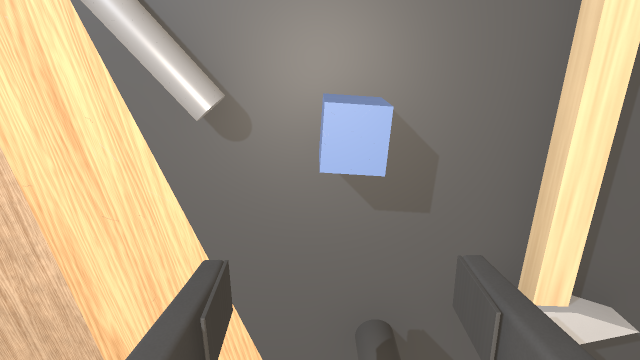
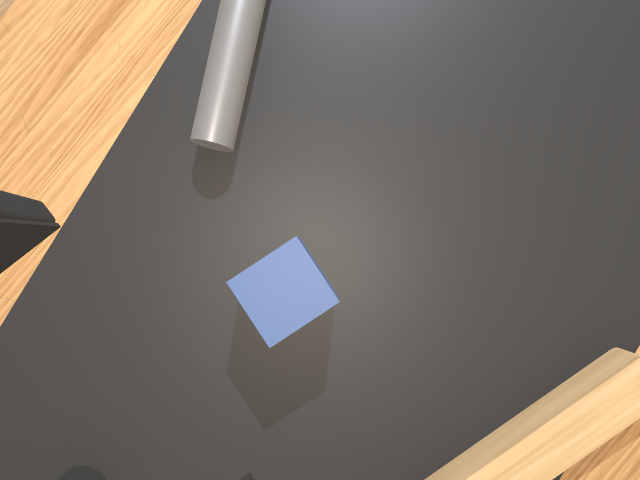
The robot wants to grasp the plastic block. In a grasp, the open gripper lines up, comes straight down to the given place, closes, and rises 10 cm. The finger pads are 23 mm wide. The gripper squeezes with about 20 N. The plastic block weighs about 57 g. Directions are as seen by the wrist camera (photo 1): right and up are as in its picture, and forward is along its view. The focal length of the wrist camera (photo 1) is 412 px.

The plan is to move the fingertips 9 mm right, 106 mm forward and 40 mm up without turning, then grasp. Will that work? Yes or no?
No

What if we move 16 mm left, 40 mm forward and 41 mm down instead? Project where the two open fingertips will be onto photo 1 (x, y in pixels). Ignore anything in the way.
(216, 348) and (395, 344)
